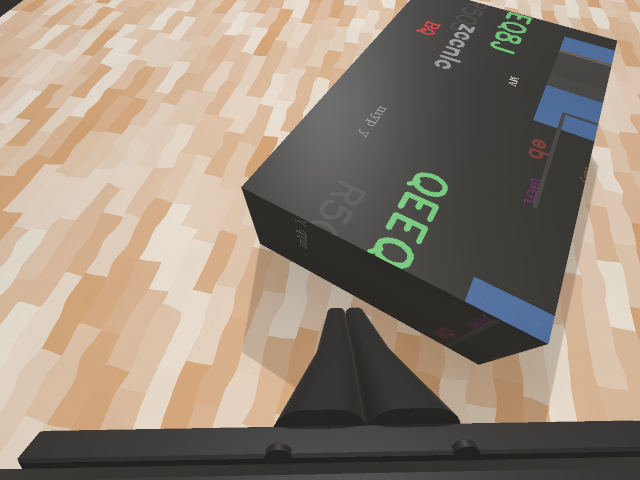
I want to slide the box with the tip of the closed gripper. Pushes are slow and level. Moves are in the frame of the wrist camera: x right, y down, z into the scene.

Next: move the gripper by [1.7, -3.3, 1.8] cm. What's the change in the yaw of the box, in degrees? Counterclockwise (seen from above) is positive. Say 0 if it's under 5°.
0

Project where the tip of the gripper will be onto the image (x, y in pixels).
[383, 224]
